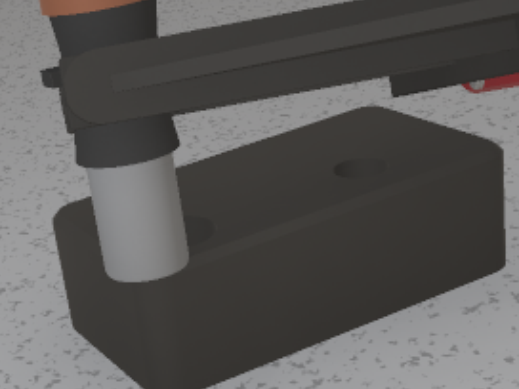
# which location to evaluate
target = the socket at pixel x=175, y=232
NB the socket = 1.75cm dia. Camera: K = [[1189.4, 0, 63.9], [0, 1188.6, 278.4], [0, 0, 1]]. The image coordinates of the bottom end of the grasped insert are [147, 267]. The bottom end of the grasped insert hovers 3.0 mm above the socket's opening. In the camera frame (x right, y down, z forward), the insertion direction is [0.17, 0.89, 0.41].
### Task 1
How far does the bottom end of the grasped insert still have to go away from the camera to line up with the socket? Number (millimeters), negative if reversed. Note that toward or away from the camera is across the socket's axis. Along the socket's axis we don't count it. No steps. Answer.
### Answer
21.7
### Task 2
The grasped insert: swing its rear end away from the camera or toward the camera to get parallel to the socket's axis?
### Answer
toward
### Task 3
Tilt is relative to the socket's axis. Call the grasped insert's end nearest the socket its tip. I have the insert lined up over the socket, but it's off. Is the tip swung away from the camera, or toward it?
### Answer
Toward the camera.
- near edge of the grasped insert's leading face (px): [149, 280]
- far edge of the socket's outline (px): [172, 217]
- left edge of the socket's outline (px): [134, 238]
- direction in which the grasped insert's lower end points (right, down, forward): [0.19, 0.93, 0.33]
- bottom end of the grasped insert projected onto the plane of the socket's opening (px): [150, 280]
